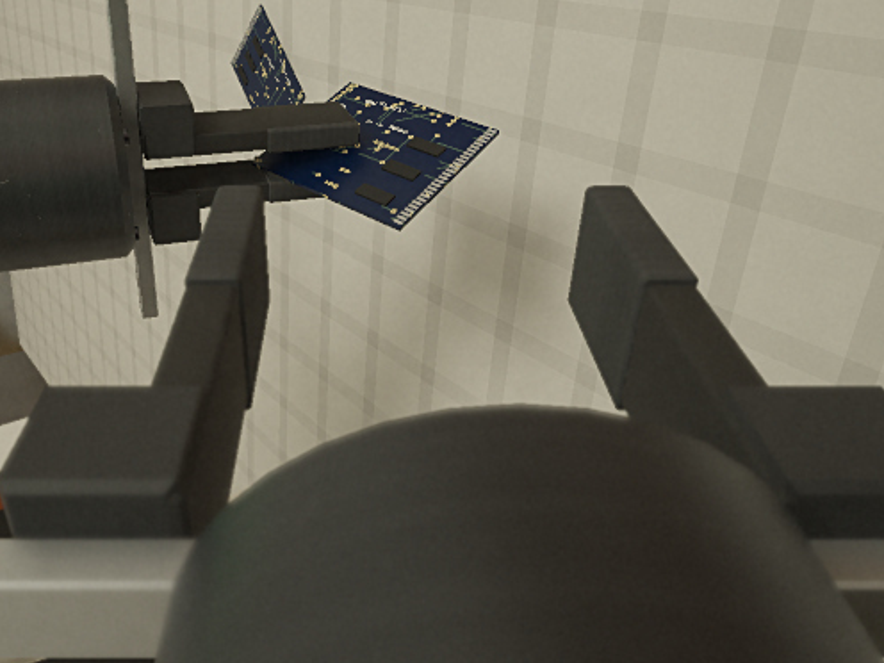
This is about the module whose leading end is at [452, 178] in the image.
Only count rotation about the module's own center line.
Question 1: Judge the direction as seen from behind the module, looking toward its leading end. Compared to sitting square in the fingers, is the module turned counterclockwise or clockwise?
clockwise
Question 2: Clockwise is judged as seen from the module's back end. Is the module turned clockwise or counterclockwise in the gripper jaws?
clockwise
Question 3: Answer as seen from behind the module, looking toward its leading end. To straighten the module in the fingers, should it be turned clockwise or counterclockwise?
counterclockwise
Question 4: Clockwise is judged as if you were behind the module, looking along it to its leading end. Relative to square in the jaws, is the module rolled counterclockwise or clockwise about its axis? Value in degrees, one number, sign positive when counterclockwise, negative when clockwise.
-20
